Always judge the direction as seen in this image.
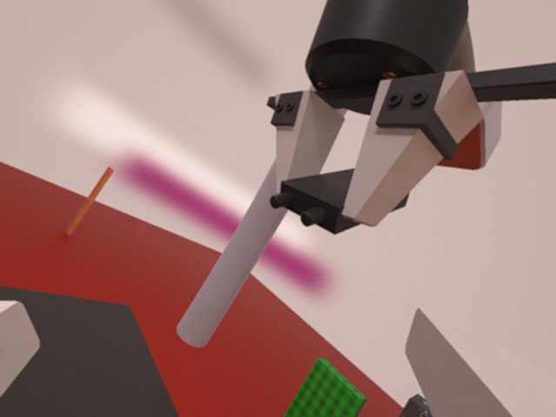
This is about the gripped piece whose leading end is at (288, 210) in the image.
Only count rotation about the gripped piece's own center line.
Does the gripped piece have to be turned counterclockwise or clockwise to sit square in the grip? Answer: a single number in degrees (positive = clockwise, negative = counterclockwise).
-7
